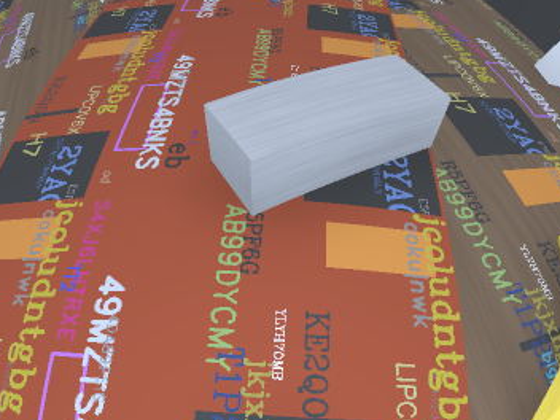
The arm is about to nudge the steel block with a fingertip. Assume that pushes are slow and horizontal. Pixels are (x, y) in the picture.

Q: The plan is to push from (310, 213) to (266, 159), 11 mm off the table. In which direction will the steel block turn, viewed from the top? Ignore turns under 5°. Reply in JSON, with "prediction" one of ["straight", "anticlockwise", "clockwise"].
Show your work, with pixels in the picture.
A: In the picture, it goes mostly up.
The center of mass is at (332, 122). Projected to the push's height, it's at (330, 134).
The push's line passes left of the center of mass.
Pushing up, left of the center of mass, turns it clockwise.
Answer: {"prediction": "clockwise"}
